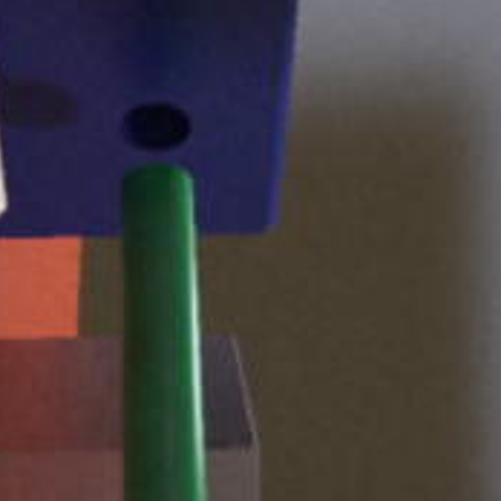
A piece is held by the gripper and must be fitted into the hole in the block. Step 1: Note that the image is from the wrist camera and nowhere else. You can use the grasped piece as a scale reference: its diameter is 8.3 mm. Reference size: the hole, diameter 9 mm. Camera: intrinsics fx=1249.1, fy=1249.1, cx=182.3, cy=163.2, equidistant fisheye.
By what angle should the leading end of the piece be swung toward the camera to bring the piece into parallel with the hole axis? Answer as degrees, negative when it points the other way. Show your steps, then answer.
If it were straight, the piece would be seen about 52° from end-on
It's seen about 52° from end-on
Its rear end leans 52 - 52 = 0°
Final answer: 0
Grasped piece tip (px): (156, 185)
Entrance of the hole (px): (155, 127)
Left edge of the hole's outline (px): (118, 128)
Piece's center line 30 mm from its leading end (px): (161, 413)
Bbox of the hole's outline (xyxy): [118, 103, 191, 151]
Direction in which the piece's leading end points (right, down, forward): [-0.03, -0.77, 0.63]
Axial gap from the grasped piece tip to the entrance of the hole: 9.1 mm
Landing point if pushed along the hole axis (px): (155, 126)
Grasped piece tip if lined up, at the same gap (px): (156, 186)
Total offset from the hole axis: 0.2 mm
